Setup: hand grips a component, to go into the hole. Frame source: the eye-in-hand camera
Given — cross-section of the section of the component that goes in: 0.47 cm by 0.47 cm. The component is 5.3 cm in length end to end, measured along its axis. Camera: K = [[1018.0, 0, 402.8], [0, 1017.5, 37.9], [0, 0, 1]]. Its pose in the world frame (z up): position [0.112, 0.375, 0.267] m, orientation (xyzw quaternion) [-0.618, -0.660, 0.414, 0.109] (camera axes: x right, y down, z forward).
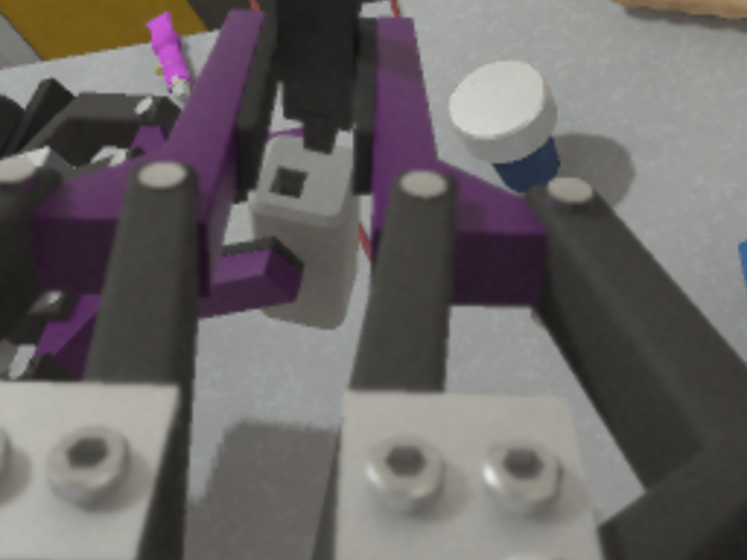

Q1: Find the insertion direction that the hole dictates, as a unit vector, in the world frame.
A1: [0.00, -0.43, -0.90]

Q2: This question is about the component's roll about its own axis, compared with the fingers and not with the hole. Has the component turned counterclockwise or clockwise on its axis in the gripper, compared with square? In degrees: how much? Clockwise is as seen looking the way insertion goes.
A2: Unclear from this view: somewhere between 28.0° clockwise and 3.0° counterclockwise. A closer look or another angle would help.
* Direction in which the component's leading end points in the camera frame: [-0.05, 0.64, 0.77]
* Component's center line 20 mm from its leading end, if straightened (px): [320, 62]

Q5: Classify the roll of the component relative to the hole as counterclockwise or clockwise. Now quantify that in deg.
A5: Can't tell exactly from this view: somewhere between 19.0° clockwise and 11.0° counterclockwise. A closer look or another angle would help.

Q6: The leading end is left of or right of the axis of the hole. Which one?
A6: Right

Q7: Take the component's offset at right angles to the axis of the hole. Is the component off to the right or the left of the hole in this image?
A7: The right

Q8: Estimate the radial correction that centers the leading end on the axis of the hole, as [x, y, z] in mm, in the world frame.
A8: [1.5, -4.8, 2.3]
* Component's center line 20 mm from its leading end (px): [319, 66]
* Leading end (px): [321, 141]
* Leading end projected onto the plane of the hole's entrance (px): [321, 181]

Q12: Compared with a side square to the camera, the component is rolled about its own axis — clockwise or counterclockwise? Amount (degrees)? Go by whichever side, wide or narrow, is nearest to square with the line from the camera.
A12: Unclear from this view: probably between 21.0° clockwise and 10.0° counterclockwise. I'd look again from closer, or from another side.
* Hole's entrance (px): [289, 182]

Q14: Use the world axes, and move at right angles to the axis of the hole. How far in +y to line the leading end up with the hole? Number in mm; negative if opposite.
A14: -4.8
